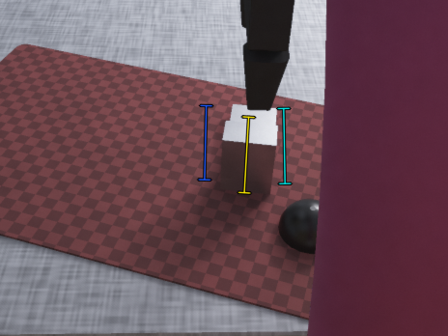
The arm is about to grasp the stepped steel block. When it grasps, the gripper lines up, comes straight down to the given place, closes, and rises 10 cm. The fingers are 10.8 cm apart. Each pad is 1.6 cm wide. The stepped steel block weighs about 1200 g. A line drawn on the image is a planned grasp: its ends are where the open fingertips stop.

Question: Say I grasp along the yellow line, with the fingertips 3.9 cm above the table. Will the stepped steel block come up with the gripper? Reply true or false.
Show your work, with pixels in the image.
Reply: Open fingertips: (244, 192) and (248, 117)
Way in: clear.
The fingers overlap it by 2.4 cm from their tips.
Width at the pads: 2.8 cm
Once gripped, the pads press on it head-on.
Weight: about 1200 g
Center of mass: (249, 148), 2.6 cm horizontally from the middle of where it's gripped
The pads can hold that.
Answer: true
